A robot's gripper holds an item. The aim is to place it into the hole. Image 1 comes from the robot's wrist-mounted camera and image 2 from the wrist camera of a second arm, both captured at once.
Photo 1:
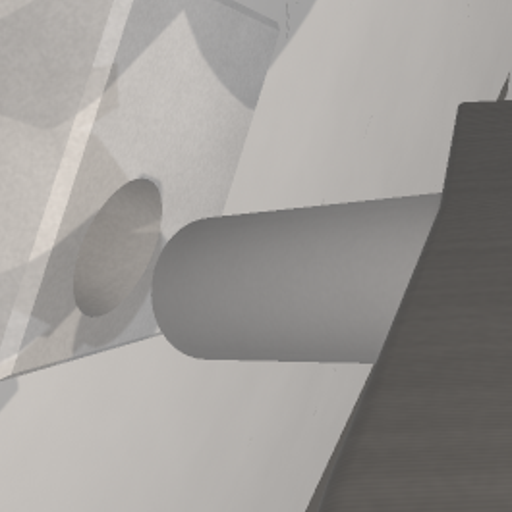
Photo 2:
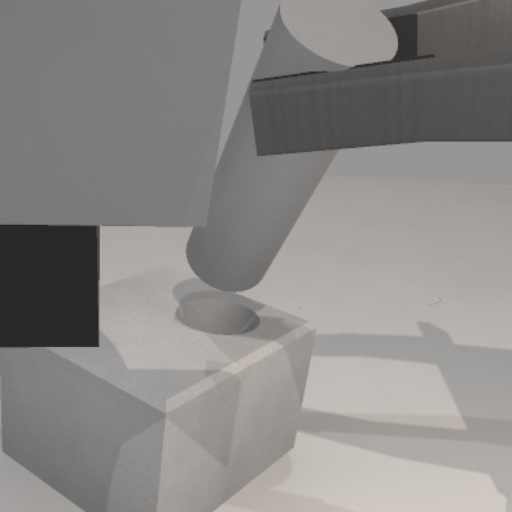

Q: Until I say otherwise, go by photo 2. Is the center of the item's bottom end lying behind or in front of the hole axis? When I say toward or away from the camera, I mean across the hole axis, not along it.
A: behind
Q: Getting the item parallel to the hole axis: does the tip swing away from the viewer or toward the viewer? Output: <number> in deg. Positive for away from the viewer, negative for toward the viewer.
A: -32.9
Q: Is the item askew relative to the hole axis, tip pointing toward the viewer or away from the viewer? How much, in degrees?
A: 32.9° away
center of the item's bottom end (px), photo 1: (213,287)
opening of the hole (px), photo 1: (120,247)
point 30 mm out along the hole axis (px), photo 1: (291,302)
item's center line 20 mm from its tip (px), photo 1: (299,283)
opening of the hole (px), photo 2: (217,316)
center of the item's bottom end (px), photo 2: (226,256)
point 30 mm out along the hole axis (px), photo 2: (231,209)
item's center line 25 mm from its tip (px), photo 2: (256,194)
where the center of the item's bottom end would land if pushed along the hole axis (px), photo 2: (219,313)
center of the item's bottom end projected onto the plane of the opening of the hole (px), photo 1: (119,256)
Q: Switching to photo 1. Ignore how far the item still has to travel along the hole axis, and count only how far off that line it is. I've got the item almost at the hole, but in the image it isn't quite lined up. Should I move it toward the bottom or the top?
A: top
